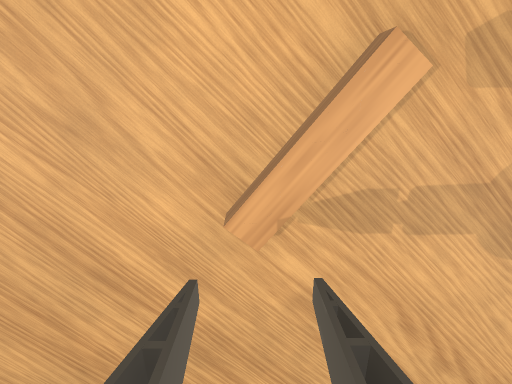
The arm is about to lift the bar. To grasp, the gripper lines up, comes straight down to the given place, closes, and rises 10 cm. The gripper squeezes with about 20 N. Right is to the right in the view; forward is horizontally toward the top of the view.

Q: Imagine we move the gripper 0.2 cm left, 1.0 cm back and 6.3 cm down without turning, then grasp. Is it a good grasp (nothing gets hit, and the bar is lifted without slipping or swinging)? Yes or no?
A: No

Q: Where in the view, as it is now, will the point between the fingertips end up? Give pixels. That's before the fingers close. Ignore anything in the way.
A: [252, 238]

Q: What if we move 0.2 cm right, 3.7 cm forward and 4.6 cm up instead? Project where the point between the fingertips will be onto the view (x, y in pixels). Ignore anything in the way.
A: [267, 294]
